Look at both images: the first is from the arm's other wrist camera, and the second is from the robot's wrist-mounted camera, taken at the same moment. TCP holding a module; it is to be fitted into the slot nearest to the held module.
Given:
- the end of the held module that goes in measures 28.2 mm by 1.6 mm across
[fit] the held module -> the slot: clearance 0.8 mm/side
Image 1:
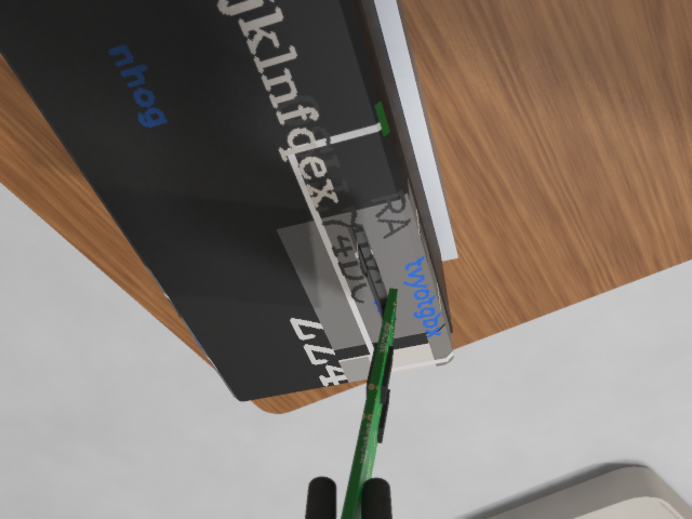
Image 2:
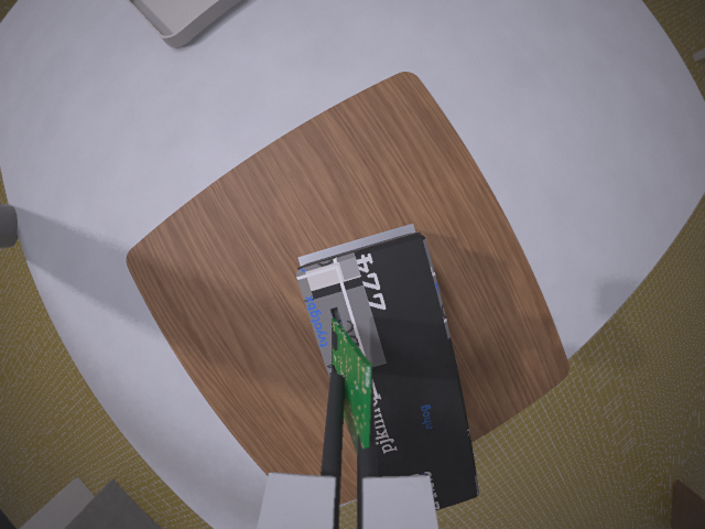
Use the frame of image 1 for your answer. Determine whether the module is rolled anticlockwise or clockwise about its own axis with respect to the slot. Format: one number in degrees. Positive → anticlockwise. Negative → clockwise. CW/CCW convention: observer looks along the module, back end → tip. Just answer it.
-18
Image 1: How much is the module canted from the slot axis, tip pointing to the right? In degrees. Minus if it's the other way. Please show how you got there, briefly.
Tip at (390, 334)
30 mm back along its center line: (364, 466)
If it were straight, that would be at (396, 462)
The difference has a component of 32.0 px to the left
At about 5.81 px/mm, that's 32.0 / 5.81 = 5.5 mm
Its back end leans asin(5.5 / 30) = 11° that way, so its tip points to the right
=> 11
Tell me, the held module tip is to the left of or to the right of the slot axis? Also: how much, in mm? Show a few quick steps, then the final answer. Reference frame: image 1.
Tip at (390, 334), slot at (372, 276)
Gap along the axis ≈ 18.6 mm
Pushed straight in, it lands at (387, 276)
Its miss has a component of 15.0 px to the right
Scale that way ≈ 4.3 px/mm
Offset = 15.0 / 4.3 = 3.5 mm
=> right, 3.5 mm
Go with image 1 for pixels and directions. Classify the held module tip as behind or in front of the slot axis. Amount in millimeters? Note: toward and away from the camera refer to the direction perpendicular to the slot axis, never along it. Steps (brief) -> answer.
Image 1: tip at (390, 334), slot at (372, 276)
Image 2: tip at (333, 350), slot at (342, 337)
Let g be the gap along the axis, d the offset away from image 1's camera, and s the offset to the right in image 1
s ≈ 3.5 mm
In image 1 it looks 12.1 mm out along the axis: 0.65 g + 0.76 d - 0.01 s = 12.1
In image 2 it looks 6.1 mm out along the axis: 0.29 g - 0.94 d + 0.16 s = 6.1
Solving: g = 18.8 mm, d = -0.1 mm
=> in front, 0.1 mm
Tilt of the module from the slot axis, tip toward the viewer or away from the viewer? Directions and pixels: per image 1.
toward
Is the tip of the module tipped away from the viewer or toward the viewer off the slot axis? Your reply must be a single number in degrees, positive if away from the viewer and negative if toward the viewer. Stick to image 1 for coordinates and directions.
-4
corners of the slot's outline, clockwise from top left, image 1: (347, 228), (361, 225), (394, 319), (382, 321)
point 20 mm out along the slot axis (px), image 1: (373, 339)
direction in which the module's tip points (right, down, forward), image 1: [0.20, -0.68, 0.70]
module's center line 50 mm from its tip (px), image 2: (354, 395)
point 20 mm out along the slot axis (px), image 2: (341, 351)
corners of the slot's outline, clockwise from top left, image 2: (330, 309), (337, 307), (354, 364), (348, 365)
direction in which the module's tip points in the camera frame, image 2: [-0.18, 0.00, 0.98]
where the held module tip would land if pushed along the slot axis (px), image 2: (335, 337)
